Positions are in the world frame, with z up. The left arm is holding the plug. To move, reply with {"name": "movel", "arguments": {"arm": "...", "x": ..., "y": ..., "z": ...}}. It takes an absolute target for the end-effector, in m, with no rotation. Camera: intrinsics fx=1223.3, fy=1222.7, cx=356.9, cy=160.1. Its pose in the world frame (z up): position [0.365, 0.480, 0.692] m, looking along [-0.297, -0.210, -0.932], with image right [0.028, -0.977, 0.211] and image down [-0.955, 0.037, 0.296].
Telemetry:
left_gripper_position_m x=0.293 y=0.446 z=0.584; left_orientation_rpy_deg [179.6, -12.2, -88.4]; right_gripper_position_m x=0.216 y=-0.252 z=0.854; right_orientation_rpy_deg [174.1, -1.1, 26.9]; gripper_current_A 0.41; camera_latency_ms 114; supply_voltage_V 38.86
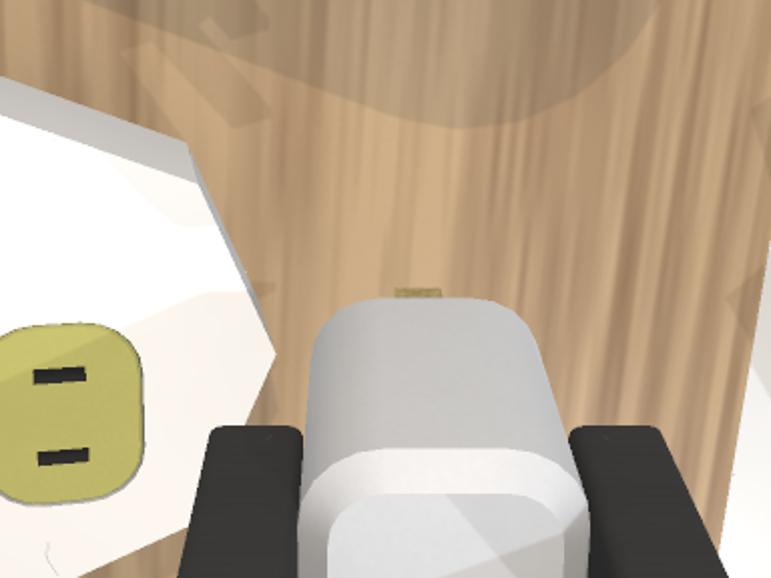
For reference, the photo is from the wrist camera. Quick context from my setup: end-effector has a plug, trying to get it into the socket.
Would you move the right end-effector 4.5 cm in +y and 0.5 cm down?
{"name": "movel", "arguments": {"arm": "right", "x": 0.216, "y": -0.207, "z": 0.849}}
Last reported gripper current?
0.41 A
